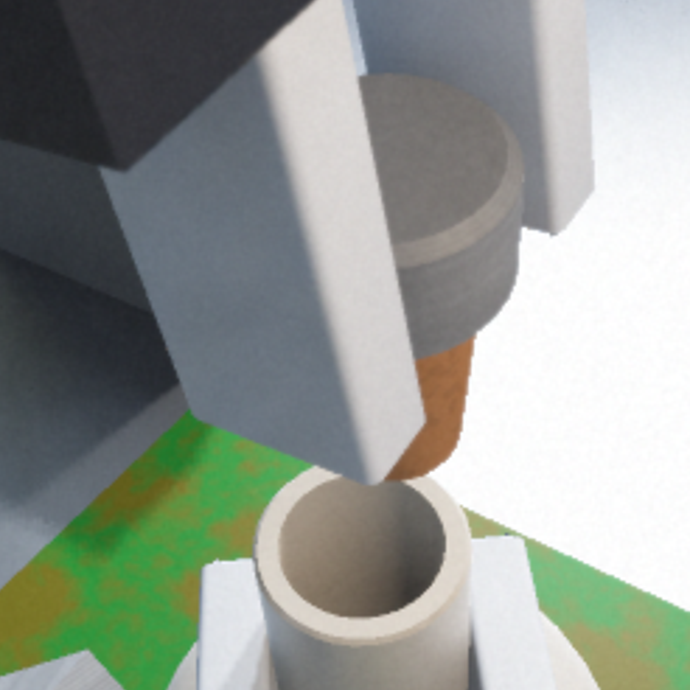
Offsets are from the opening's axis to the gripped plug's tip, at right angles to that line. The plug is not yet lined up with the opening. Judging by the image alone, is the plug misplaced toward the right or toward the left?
Toward the right
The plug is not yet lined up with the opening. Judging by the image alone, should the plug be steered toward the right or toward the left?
Toward the left
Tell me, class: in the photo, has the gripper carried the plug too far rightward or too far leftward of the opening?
It has carried it too far rightward.
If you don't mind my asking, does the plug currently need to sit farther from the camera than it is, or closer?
closer
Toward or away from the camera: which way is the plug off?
Away from the camera
